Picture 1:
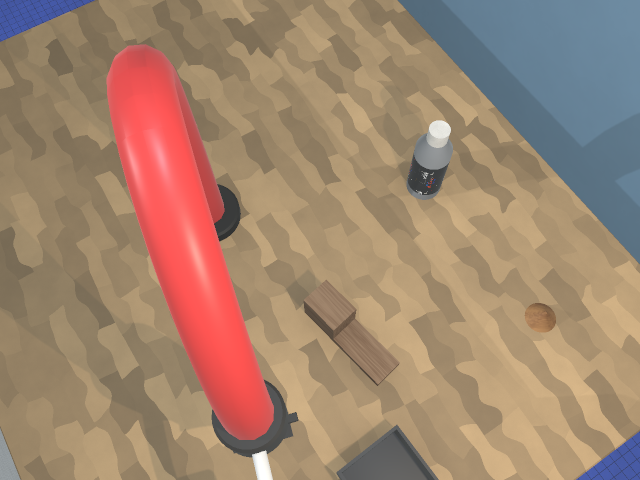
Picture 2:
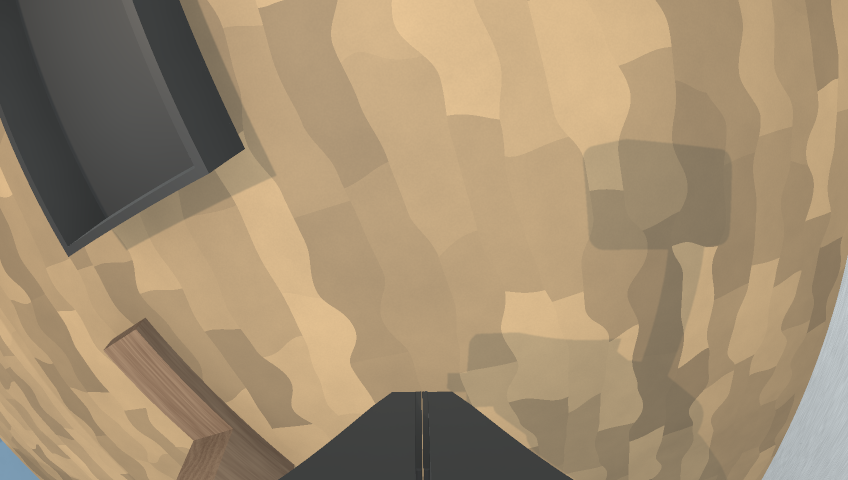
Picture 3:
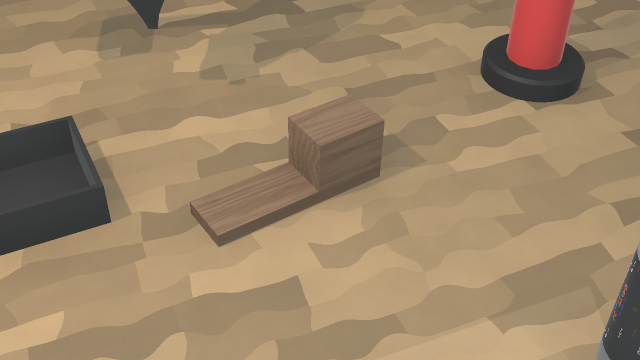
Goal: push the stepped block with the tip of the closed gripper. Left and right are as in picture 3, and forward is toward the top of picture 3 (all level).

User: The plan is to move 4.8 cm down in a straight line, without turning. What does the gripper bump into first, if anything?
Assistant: Nothing
